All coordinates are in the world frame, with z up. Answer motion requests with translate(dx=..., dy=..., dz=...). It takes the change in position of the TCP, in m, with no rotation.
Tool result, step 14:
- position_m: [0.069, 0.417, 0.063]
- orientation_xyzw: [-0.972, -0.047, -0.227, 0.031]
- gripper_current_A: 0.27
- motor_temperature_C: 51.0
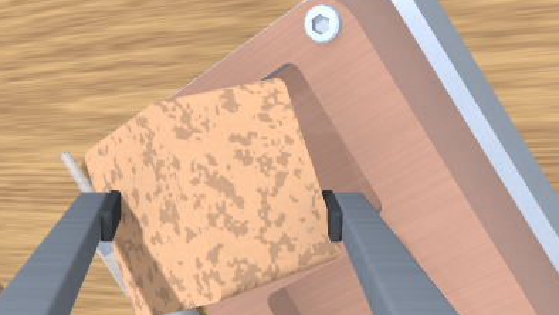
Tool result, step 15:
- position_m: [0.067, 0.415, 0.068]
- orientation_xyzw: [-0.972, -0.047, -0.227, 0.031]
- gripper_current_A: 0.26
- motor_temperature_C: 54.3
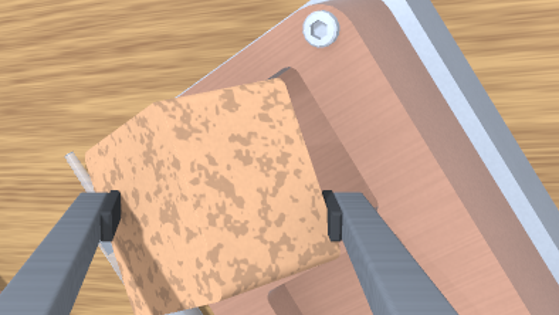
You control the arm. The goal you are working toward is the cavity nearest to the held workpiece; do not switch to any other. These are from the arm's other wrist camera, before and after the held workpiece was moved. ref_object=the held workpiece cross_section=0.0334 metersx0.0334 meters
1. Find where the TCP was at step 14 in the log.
[0.069, 0.417, 0.063]
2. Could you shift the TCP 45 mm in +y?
translate(dx=0.000, dy=0.045, dz=0.000)
